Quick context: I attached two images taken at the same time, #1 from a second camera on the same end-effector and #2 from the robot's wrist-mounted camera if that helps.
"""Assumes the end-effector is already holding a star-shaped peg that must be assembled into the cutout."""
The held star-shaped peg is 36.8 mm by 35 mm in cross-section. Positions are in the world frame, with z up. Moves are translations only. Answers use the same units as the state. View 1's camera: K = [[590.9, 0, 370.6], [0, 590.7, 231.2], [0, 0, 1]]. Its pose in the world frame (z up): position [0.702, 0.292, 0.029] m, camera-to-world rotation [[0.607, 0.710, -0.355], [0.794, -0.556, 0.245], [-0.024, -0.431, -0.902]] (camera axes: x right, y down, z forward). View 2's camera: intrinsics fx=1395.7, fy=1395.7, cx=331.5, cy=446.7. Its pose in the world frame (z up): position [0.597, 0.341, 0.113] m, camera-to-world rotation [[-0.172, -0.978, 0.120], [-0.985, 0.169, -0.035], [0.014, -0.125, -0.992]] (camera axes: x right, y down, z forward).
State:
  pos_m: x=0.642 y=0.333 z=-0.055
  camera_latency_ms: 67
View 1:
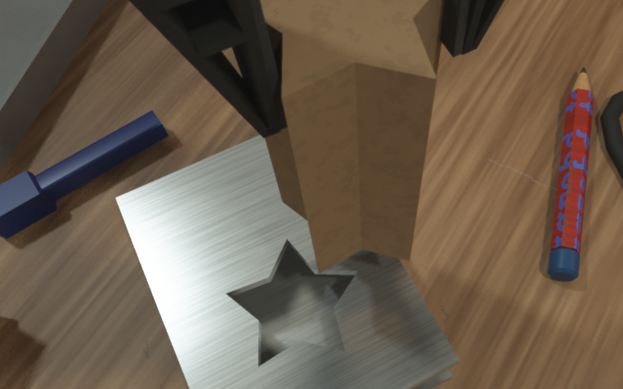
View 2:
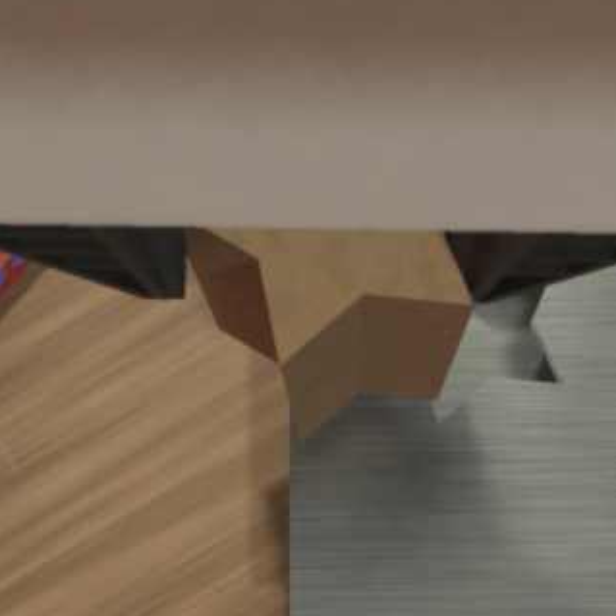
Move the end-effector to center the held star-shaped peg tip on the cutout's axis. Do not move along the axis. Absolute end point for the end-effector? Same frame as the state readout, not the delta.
x=0.645 y=0.309 z=-0.055
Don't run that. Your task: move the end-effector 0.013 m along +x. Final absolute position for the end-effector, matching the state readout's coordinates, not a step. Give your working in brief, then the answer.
Now at x=0.642 y=0.333 z=-0.055
Move by x=0.013 y=0.000 z=0.000
x: 0.642 + 0.013 = 0.655
y: 0.333 + 0.000 = 0.333
z: -0.055 + 0.000 = -0.055
So: x=0.655 y=0.333 z=-0.055
